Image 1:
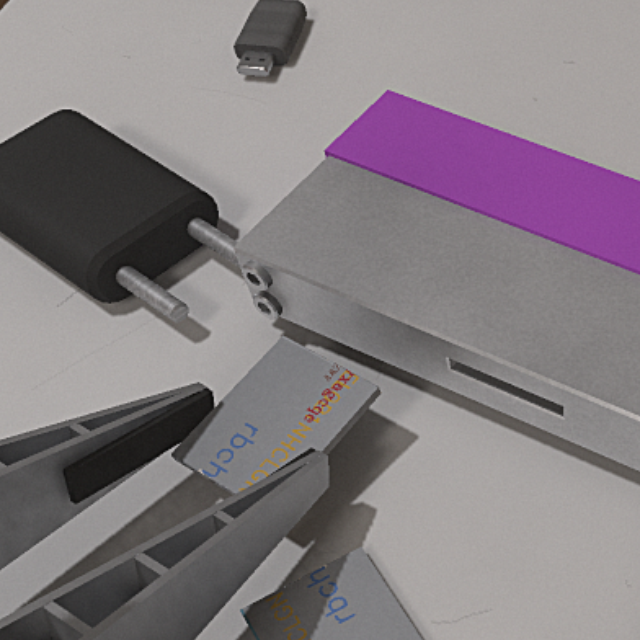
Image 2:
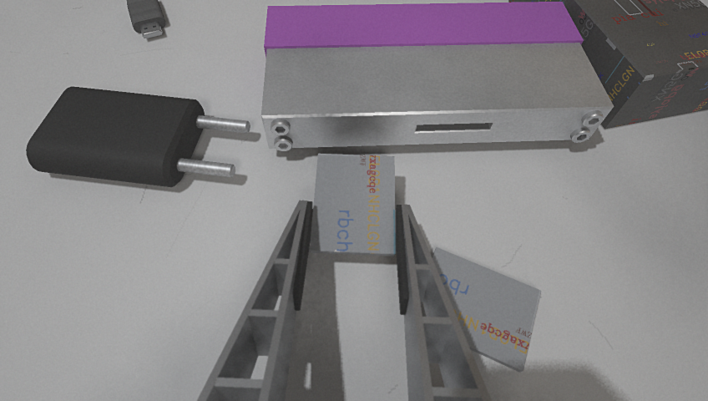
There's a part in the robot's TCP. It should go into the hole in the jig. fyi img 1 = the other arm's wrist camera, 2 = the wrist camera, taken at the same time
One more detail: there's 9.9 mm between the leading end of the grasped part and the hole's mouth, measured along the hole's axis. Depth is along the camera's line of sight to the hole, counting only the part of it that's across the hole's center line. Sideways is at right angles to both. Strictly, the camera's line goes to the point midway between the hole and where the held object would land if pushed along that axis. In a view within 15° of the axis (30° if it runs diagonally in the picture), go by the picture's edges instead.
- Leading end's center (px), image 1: x=332, y=363
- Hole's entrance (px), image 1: x=504, y=388
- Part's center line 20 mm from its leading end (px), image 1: x=263, y=438
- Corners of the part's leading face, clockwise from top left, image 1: x=283, y=334, x=379, y=386, x=381, y=392, x=286, y=341
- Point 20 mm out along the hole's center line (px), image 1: x=447, y=462
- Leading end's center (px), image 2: x=356, y=156
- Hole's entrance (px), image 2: x=454, y=127
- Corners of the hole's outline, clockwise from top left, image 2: x=417, y=125, x=493, y=123, x=490, y=130, x=415, y=132
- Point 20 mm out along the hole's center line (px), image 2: x=466, y=177
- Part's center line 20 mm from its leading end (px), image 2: x=353, y=214
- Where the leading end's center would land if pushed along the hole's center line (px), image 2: x=354, y=132
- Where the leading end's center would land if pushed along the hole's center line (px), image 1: x=361, y=330
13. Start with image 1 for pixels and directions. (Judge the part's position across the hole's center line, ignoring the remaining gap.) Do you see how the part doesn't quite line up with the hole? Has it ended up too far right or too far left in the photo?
It's ended up too far left.
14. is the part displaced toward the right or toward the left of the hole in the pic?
toward the left
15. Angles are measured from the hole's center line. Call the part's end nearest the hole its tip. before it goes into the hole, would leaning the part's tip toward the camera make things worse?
yes
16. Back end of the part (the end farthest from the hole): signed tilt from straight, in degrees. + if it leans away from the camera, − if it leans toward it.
8.0°
